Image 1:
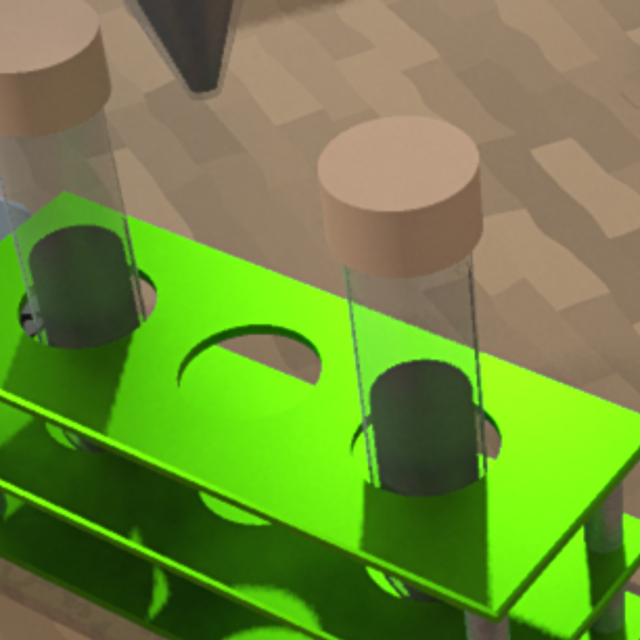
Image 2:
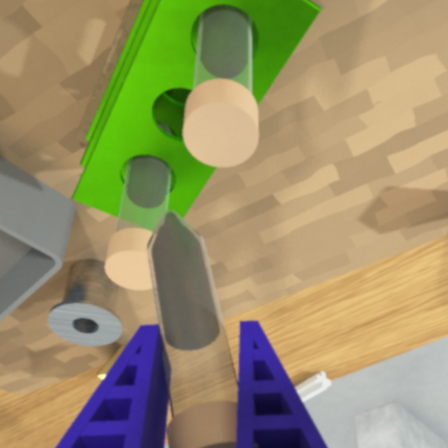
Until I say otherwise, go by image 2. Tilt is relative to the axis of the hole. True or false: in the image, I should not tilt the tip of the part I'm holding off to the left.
True
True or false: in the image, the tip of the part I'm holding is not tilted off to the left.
False
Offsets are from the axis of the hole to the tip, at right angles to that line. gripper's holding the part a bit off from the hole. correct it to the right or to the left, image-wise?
to the right
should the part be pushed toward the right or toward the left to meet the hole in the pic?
toward the right
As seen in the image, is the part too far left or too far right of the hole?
Too far left
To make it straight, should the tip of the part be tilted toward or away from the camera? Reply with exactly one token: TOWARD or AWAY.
TOWARD
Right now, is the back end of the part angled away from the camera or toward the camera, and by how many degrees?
Toward the camera, 6 degrees
